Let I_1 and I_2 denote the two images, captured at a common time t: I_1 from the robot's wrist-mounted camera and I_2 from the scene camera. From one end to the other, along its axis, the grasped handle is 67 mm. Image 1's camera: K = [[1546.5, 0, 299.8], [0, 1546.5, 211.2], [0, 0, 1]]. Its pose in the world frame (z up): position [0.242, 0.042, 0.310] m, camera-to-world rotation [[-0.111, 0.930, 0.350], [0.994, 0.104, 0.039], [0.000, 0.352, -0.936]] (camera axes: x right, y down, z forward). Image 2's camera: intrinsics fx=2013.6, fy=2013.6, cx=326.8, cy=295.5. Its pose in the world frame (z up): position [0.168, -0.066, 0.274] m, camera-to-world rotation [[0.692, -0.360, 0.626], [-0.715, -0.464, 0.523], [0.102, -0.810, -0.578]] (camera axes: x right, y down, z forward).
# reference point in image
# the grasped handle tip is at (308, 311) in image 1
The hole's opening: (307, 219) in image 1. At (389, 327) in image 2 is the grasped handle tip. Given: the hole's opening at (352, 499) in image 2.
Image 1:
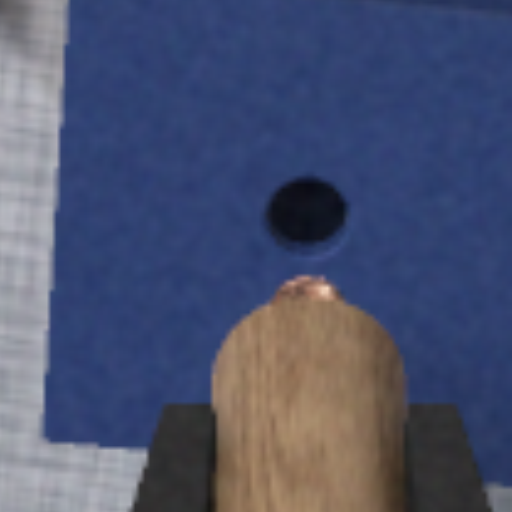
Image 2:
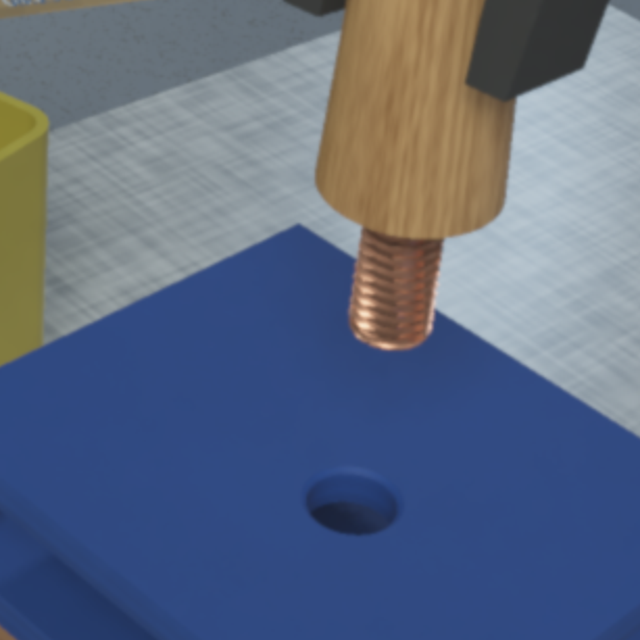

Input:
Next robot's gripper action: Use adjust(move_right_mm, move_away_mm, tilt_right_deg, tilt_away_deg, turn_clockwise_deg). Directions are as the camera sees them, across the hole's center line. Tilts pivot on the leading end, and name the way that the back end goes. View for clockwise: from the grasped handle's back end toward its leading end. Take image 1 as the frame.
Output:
adjust(0.1, -2.5, 0, 0, 0)
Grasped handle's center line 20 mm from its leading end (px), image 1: (309, 384)
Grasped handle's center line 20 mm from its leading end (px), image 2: (410, 185)
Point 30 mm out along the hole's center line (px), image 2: (380, 306)
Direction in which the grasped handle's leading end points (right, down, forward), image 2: [-0.10, 0.81, 0.58]
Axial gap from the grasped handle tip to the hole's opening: 25.7 mm
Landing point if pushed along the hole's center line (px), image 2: (364, 490)
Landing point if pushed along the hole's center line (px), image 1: (307, 235)
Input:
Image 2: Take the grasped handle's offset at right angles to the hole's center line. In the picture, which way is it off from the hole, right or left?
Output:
right
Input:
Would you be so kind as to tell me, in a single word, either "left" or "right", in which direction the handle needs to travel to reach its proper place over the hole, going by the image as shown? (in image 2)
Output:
left
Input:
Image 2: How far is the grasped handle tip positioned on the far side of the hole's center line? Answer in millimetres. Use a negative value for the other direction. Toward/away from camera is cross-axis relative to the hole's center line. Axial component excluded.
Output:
2.1
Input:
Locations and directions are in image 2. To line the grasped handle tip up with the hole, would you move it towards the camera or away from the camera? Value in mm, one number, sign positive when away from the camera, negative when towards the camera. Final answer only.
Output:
-2.1
